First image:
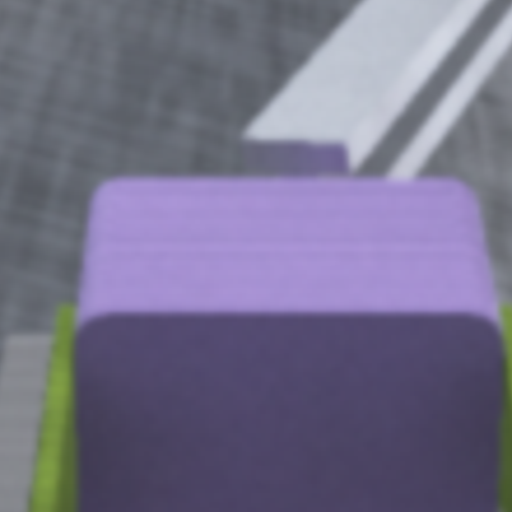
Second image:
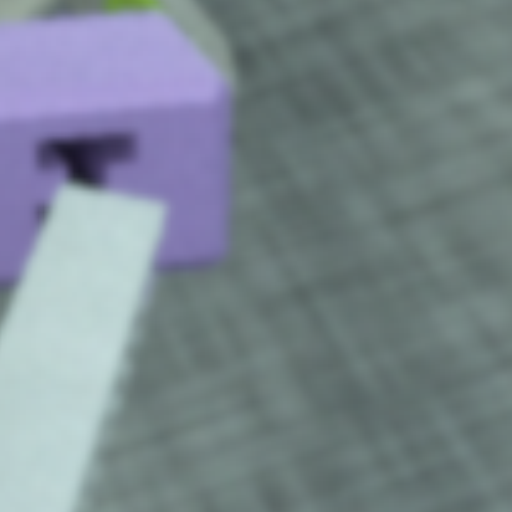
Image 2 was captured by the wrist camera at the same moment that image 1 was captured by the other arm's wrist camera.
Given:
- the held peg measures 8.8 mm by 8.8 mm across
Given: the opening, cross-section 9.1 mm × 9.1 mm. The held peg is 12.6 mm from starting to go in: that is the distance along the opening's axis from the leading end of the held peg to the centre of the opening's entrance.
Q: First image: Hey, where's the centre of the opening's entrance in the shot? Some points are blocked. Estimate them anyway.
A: [283, 275]

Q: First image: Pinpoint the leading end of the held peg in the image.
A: [300, 192]

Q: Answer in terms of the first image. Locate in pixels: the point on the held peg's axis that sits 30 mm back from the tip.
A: [423, 40]

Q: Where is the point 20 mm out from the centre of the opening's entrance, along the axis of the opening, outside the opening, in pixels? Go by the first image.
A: [279, 147]

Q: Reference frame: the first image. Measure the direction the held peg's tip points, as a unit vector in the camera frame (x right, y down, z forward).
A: [-0.38, 0.29, -0.88]

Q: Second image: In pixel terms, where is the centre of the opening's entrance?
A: [87, 184]

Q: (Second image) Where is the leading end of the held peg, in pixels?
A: [106, 242]

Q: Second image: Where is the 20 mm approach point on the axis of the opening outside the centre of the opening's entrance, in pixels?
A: [147, 275]

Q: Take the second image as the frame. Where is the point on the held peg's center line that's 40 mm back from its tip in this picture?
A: [26, 470]

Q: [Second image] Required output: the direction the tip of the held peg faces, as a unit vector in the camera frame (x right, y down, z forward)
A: [0.21, -0.29, 0.93]

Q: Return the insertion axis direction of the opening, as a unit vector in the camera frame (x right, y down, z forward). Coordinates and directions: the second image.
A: [-0.18, -0.29, 0.94]

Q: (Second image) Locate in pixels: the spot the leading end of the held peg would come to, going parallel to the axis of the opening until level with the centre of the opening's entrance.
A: [70, 186]

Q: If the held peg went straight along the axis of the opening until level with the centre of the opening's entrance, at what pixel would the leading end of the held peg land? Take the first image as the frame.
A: [304, 276]

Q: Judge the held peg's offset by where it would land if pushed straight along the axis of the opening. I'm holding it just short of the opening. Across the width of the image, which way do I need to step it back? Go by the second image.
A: To the right.

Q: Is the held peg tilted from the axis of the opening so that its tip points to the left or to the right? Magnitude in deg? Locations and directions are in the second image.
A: Right, 22.4°

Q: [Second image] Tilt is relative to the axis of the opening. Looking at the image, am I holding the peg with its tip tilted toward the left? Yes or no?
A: No

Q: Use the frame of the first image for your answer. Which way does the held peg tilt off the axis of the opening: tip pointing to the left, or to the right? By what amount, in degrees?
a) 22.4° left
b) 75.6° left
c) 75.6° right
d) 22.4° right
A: a
